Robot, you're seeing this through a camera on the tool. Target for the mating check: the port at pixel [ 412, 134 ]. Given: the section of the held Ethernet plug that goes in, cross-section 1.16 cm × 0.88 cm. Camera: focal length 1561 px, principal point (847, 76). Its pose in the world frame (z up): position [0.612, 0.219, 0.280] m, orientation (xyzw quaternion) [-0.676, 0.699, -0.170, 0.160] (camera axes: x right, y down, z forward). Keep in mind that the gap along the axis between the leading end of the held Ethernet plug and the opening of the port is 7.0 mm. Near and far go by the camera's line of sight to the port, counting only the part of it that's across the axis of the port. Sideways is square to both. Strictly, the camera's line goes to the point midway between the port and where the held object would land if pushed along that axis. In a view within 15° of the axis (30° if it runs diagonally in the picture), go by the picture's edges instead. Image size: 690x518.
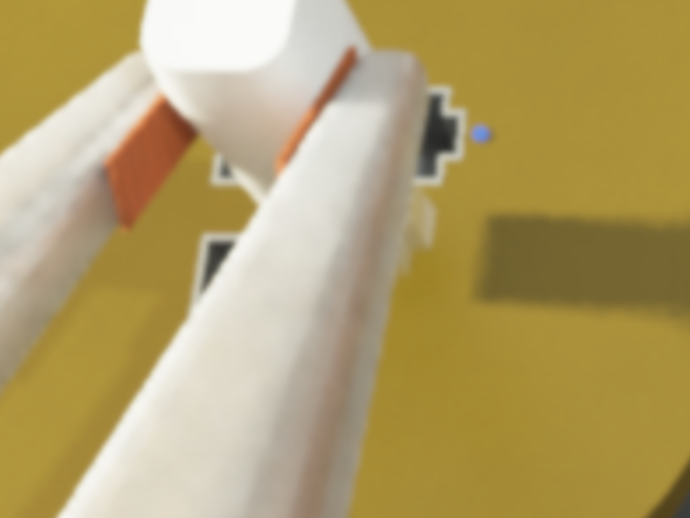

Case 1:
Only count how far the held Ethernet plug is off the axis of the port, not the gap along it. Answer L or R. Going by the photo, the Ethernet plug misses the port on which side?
L
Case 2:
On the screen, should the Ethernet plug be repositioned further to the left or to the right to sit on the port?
It should be repositioned further to the right.
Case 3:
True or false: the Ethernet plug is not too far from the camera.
True
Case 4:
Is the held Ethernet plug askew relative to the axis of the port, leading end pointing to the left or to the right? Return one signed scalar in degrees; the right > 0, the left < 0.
4
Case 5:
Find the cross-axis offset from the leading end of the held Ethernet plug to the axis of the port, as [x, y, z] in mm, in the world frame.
[15.9, -0.4, 0.0]
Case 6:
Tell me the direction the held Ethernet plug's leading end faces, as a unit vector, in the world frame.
[0.00, 0.01, -1.00]
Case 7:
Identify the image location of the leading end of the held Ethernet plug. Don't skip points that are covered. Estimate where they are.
(387, 230)
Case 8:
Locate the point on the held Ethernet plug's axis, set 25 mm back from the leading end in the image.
(327, 144)
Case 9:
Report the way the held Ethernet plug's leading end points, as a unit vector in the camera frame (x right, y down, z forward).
[-0.01, 0.45, 0.89]
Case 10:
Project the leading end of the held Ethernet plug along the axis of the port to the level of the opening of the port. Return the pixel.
(397, 251)
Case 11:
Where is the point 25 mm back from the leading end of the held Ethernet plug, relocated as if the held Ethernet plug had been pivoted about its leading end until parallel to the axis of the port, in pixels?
(343, 143)
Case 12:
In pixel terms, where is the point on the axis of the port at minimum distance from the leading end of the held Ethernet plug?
(402, 111)
